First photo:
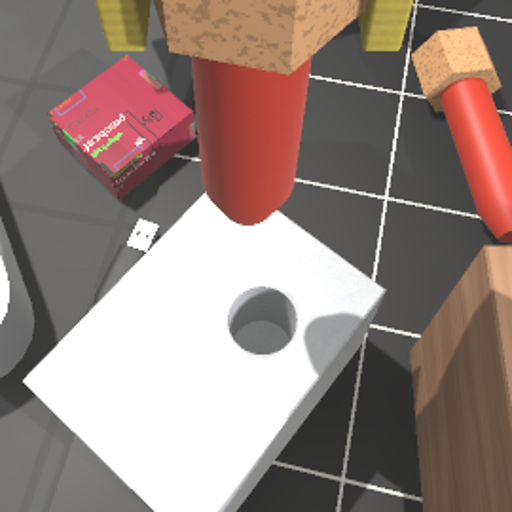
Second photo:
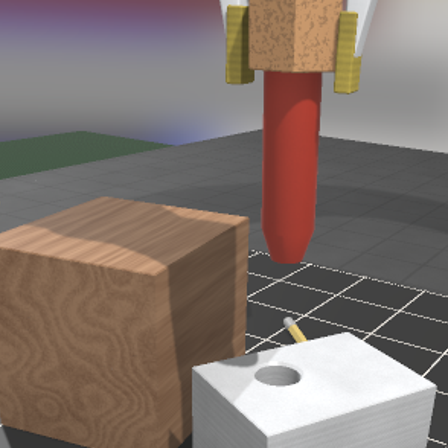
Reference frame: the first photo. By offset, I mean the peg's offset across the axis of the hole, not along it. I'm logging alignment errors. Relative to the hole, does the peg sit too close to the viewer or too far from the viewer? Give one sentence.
It sits too far from the viewer.
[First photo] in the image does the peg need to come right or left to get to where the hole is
right
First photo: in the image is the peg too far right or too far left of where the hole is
too far left
